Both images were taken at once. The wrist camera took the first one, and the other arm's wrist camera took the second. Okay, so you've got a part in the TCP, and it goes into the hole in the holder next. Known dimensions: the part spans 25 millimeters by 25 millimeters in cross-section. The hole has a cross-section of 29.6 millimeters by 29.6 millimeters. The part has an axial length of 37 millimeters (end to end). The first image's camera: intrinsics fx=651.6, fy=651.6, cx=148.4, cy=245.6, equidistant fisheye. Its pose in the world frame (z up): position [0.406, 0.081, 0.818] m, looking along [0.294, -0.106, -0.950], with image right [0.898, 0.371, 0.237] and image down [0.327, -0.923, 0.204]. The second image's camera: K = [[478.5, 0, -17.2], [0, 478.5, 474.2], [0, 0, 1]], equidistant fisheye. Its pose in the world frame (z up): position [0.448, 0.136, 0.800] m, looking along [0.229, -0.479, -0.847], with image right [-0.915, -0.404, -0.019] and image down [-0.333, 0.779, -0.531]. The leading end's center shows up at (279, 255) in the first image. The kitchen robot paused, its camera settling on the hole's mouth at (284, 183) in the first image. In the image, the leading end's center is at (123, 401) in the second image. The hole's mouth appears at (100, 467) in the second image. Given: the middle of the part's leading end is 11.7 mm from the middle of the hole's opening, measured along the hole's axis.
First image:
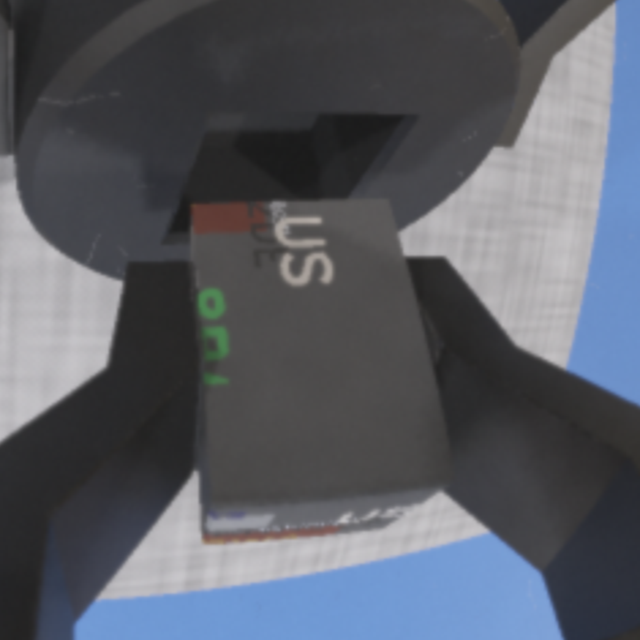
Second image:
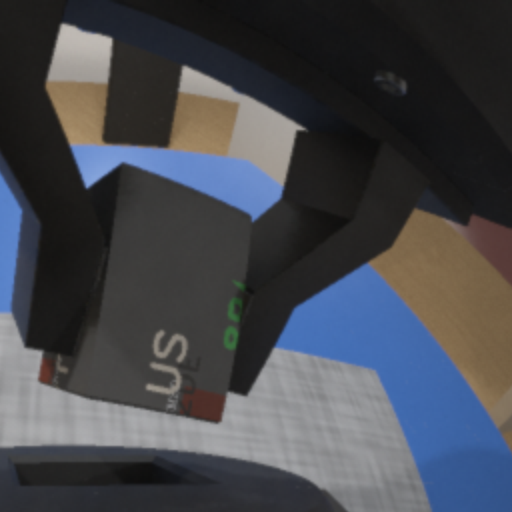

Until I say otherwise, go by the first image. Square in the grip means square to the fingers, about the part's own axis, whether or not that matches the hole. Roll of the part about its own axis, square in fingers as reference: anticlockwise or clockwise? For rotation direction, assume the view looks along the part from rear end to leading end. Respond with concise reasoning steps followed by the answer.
Across its leading end, its midline runs from (193, 258) to (361, 251)
Square in the fingers, that would run from (193, 256) to (361, 253)
So it's rolled about 2° anticlockwise
Answer: anticlockwise

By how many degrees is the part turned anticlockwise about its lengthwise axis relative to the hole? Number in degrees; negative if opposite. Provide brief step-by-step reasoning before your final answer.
Across its leading end, its midline runs from (193, 258) to (361, 251)
Matched to the hole, that would run from (195, 248) to (356, 260)
So it's rolled about 11° anticlockwise
Answer: 11

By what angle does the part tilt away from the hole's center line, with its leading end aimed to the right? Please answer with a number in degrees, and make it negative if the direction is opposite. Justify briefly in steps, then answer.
Leading end at (279, 255)
30 mm back along its center line: (308, 466)
If it were straight, that would be at (338, 466)
The difference has a component of 27.0 px to the left
At about 8.28 px/mm, that's 27.0 / 8.28 = 3.3 mm
Its rear end leans asin(3.3 / 30) = 6° that way, so its leading end points to the right
Answer: 6

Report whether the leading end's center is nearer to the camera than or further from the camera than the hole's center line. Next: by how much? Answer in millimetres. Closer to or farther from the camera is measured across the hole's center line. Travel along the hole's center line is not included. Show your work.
The first image: leading end at (279, 255), hole at (284, 183)
The second image: leading end at (123, 401), hole at (100, 467)
Let g be the gap along the axis, d the offset away from the first image's camera, and s the offset to the right in the first image
s ≈ -3.8 mm
In the first image it looks 9.2 mm out along the axis: 0.86 g + 0.51 d + 0.01 s = 9.2
In the second image it looks 3.9 mm across the axis (right is positive): -0.67 d - 0.75 s = 3.9
Solving: g = 11.7 mm, d = -1.6 mm
Answer: nearer, 1.6 mm

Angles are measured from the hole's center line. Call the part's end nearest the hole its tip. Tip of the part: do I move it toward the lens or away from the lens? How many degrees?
Toward the lens, 8°
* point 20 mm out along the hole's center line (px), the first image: (323, 304)
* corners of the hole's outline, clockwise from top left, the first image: (215, 118), (409, 120), (332, 230), (169, 240)
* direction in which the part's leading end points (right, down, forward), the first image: [-0.02, -0.82, 0.57]
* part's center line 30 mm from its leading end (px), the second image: (150, 237)
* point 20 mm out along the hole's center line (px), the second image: (102, 353)
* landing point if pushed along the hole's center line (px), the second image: (121, 467)
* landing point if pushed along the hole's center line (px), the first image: (258, 186)

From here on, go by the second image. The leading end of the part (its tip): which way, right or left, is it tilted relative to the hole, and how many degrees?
Left, 10°
